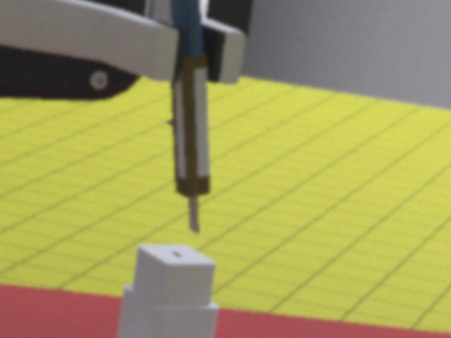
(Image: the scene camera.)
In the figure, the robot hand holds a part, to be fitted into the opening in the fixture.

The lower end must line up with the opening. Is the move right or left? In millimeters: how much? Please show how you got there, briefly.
Lower end at (194, 231), opening at (176, 254)
Gap along the axis ≈ 7.3 mm
Pushed straight in, it lands at (190, 261)
Its miss has a component of 14.3 px right
Scale that way ≈ 4.25 px/mm
Offset = 14.3 / 4.25 = 3.4 mm
=> 3.4 mm left

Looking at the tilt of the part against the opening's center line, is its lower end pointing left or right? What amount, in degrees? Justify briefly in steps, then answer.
Lower end at (194, 231)
50 mm back along its center line: (186, 17)
If it were straight, that would be at (225, 15)
The difference has a component of 38.5 px left
At about 4.46 px/mm, that's 38.5 / 4.46 = 8.6 mm
Its top leans asin(8.6 / 50) = 10° that way, so its lower end points right
=> 10° right

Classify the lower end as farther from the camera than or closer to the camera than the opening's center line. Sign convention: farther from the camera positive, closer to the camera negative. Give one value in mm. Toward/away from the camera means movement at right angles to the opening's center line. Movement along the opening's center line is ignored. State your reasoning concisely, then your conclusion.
Lower end at (194, 231), opening at (176, 254)
Gap along the axis ≈ 7.3 mm
Pushed straight in, it lands at (190, 261)
Its miss has a component of 5.7 px closer to the camera
Scale that way ≈ 1.0 px/mm
Offset = 5.7 / 1.0 = 5.7 mm
=> -5.7
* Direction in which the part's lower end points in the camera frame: [0.09, 0.91, 0.40]
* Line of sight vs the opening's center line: 77°
